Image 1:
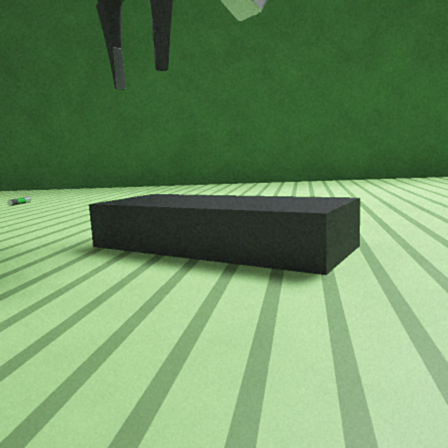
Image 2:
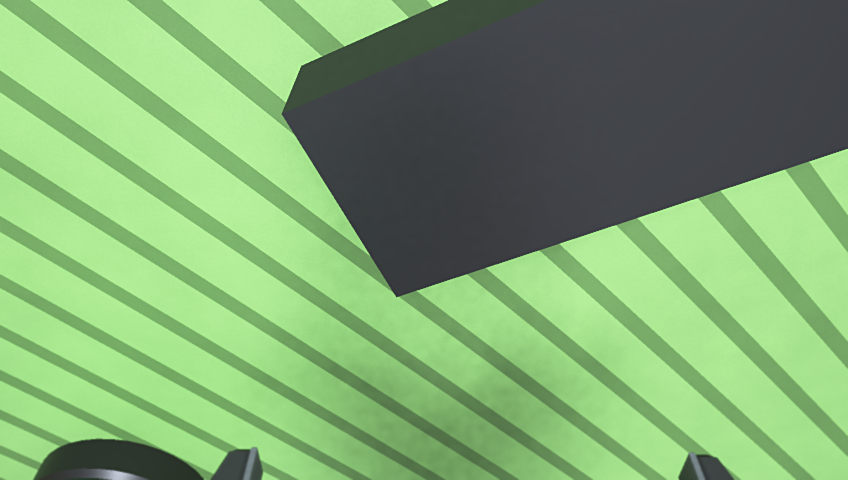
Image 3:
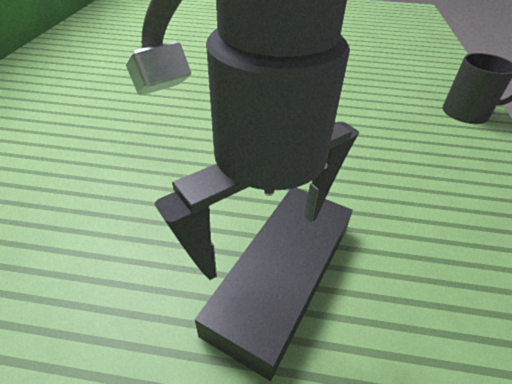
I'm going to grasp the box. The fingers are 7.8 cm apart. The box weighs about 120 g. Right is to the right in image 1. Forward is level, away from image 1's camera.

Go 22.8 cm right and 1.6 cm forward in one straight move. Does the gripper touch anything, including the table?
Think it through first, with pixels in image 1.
Path of the gripper's tip: (138, 80) to (427, 70)
Height above the table: 12.6 cm to 12.6 cm
Nothing is in the way.
Answer: No
